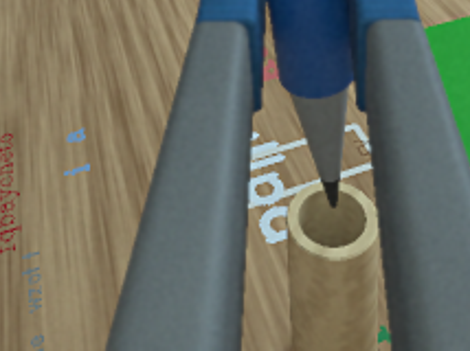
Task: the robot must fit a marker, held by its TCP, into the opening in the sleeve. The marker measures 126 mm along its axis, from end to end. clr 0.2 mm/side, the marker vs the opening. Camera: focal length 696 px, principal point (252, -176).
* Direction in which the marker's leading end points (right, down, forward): [0.13, 0.94, 0.31]
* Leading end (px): (333, 204)
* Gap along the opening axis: 13.2 mm
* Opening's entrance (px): (331, 217)
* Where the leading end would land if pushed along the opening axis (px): (334, 253)
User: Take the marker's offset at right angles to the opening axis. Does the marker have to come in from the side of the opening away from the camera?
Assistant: No
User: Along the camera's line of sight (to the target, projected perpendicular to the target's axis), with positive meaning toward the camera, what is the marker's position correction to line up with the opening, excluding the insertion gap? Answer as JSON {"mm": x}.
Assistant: {"mm": -8.9}
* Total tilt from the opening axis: 4.8°
